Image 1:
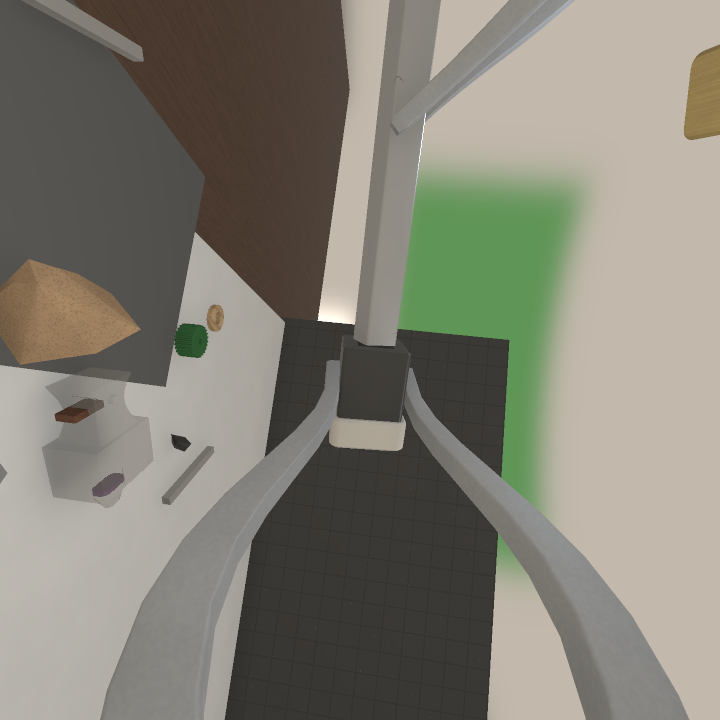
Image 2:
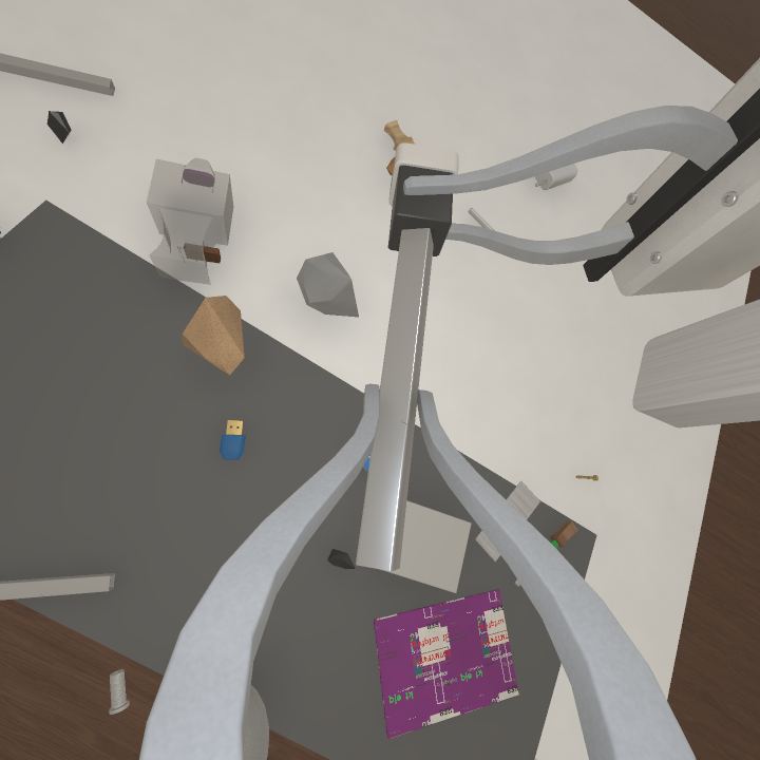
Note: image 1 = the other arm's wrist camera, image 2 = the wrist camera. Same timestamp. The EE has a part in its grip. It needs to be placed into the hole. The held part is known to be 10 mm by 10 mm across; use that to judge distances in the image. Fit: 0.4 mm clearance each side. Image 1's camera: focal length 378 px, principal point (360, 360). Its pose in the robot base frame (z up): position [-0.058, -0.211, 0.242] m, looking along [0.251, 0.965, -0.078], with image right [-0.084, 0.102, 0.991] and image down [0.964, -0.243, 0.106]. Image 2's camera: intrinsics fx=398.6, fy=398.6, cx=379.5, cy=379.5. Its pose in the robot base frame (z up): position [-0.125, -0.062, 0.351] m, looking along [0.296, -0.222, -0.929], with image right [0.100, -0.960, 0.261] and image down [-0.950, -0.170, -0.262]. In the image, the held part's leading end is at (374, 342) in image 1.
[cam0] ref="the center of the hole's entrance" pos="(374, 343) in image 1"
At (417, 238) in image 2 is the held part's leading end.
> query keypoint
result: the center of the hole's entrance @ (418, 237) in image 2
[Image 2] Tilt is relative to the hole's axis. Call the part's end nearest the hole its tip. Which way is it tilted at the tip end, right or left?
right
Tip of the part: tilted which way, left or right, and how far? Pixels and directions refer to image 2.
2° to the right
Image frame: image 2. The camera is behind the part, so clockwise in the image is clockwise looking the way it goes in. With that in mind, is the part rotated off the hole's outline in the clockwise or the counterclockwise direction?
It's rotated off in the counterclockwise direction.
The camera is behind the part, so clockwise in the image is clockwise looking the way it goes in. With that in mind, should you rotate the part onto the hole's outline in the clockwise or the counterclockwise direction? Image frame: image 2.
Rotate it in the clockwise direction.
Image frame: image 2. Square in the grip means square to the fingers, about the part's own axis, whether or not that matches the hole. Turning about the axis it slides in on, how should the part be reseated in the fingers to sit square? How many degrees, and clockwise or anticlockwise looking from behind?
21 degrees clockwise
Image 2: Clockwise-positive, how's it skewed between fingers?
-21°
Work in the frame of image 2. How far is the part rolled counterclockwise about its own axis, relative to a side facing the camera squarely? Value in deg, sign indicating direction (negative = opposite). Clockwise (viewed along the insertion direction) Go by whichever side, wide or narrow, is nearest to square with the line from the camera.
14
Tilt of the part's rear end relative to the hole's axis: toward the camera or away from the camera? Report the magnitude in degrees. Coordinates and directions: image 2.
0°
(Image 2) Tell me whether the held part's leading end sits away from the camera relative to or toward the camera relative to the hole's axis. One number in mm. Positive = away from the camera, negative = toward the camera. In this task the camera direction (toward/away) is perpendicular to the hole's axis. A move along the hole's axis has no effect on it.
0
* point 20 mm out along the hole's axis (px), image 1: (382, 276)
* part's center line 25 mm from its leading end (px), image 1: (384, 257)
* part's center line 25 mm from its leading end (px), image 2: (410, 300)
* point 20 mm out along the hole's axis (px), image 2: (414, 286)
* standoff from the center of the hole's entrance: 0 mm
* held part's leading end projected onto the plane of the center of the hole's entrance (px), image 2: (417, 237)
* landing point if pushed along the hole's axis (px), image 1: (373, 343)
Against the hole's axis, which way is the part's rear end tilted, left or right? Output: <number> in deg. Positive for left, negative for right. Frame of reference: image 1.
0
